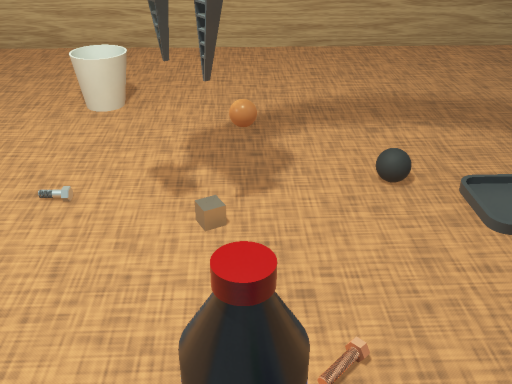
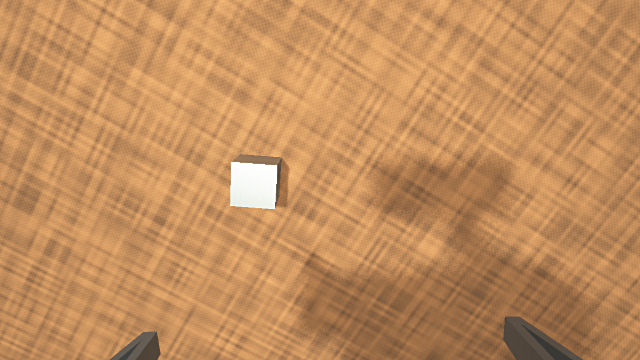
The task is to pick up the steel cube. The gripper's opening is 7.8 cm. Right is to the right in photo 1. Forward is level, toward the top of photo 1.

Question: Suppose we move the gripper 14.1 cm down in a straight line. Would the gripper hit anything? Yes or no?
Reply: Yes
